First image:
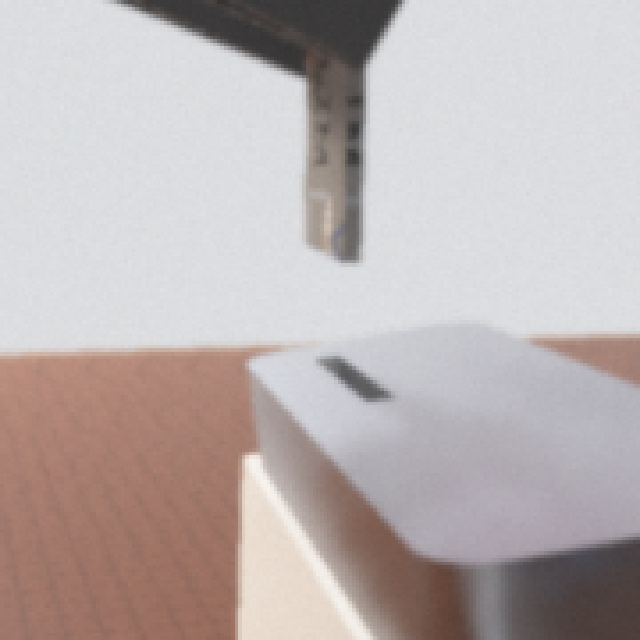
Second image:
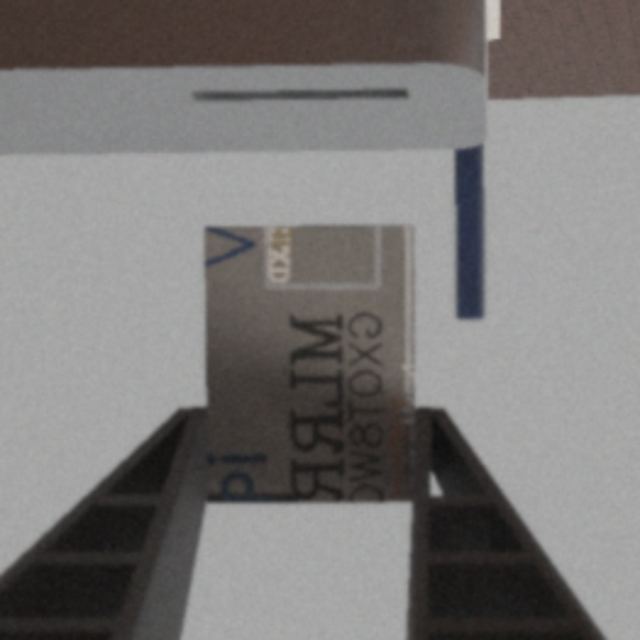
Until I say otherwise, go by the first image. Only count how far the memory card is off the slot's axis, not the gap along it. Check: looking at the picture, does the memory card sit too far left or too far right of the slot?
Too far left
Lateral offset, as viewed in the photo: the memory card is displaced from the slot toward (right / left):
Left
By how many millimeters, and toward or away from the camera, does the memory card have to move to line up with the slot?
1.2 mm toward the camera.
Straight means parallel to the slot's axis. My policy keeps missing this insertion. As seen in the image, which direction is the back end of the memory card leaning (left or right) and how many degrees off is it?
Right, 7 degrees
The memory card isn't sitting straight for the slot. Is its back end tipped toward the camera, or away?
Away
